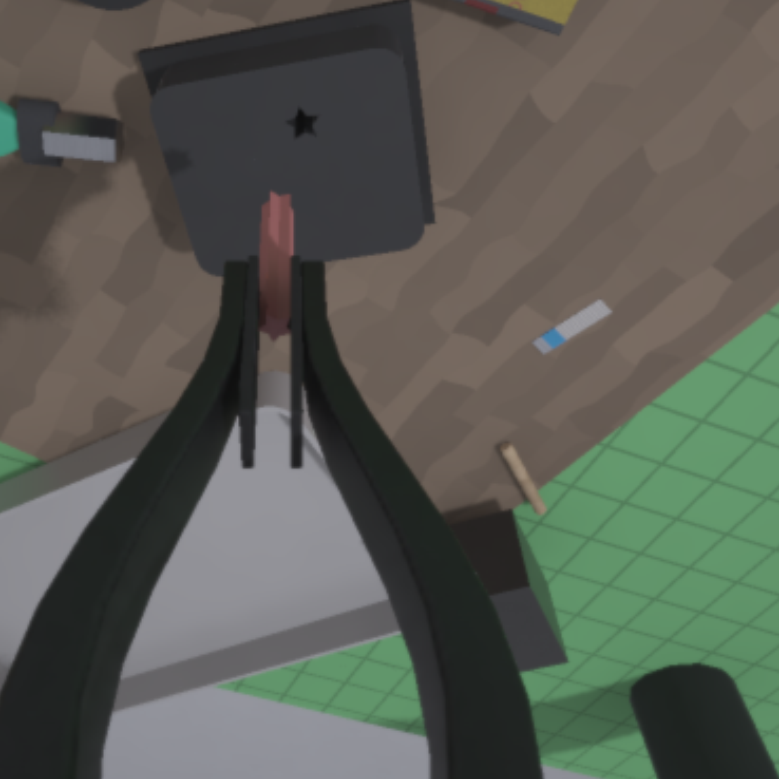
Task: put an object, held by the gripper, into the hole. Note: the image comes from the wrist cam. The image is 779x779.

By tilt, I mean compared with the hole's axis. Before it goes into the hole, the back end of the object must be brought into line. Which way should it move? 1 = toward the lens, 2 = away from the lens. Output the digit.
1
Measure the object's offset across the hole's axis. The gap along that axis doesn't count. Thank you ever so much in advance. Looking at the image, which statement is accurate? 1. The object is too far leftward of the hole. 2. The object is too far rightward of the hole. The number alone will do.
1
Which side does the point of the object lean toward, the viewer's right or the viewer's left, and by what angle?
The viewer's left, 3°
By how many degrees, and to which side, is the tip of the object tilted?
3° to the left
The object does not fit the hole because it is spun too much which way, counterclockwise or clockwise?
counterclockwise
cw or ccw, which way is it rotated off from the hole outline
ccw
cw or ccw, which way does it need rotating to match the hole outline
cw
